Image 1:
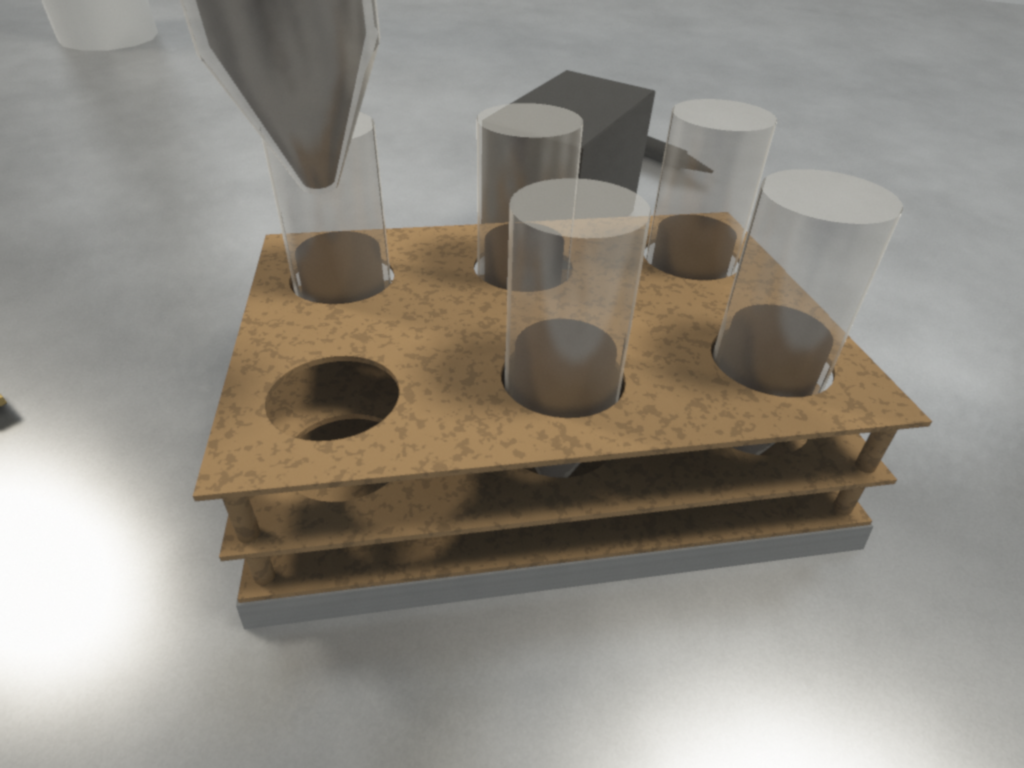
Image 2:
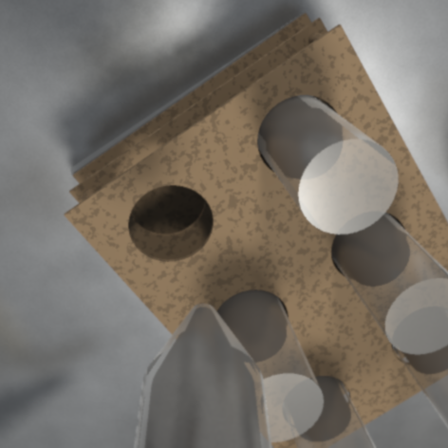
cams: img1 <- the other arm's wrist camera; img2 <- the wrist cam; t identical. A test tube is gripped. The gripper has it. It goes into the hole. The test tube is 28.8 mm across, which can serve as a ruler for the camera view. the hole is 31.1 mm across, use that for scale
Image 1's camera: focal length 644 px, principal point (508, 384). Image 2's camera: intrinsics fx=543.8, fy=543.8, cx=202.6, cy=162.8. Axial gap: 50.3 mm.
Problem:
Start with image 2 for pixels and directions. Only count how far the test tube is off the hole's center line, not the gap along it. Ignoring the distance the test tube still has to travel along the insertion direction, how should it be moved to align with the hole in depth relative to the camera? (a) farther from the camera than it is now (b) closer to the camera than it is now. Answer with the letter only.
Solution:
b

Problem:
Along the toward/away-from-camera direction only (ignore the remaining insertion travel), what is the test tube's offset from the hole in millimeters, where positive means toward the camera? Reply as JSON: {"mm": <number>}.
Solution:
{"mm": -3.1}

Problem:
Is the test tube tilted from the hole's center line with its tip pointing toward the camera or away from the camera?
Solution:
toward

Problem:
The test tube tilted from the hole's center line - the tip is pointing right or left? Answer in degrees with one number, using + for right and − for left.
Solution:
8

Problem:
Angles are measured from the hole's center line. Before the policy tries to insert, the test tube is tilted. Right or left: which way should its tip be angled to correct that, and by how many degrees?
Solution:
Left, 8 degrees
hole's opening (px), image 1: (333, 395)
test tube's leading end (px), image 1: (319, 183)
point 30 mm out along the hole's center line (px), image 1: (312, 284)
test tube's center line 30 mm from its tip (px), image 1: (284, 11)
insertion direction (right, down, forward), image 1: [-0.02, 0.77, 0.64]
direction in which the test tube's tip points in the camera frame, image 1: [-0.03, 0.66, 0.75]
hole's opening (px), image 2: (171, 224)
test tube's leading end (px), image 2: (203, 313)
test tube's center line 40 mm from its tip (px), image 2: (203, 440)
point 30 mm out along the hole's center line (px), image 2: (179, 268)
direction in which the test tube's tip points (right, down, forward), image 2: [0.00, -0.43, 0.90]
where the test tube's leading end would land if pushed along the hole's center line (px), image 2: (184, 229)
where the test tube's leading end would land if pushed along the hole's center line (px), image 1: (353, 386)

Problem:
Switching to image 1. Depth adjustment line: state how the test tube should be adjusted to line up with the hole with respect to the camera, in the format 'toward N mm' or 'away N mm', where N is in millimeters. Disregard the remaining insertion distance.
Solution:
toward 1.9 mm

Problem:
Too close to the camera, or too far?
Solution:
Too far.
